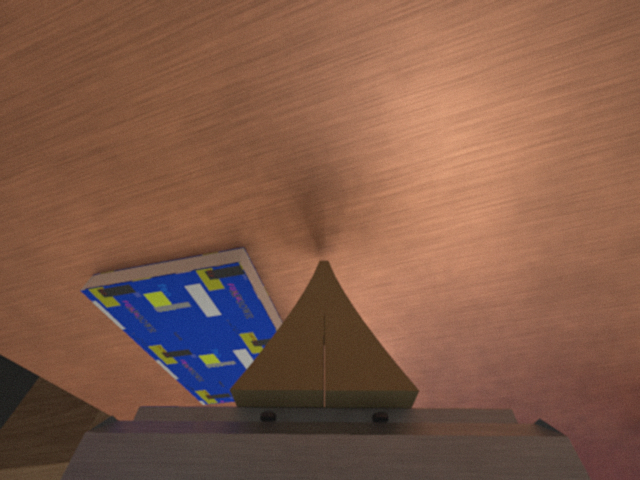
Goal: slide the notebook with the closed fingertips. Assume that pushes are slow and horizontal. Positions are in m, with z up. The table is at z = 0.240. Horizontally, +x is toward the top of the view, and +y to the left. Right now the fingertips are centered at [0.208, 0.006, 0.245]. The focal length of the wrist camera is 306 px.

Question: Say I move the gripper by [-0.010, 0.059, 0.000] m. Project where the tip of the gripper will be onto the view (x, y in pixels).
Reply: [214, 276]

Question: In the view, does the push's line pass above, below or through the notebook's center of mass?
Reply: Above it

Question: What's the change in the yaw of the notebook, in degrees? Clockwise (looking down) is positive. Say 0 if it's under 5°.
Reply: -13

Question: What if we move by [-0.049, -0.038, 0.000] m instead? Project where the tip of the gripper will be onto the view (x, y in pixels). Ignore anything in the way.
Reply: [385, 321]

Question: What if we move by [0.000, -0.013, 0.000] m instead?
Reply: [348, 264]
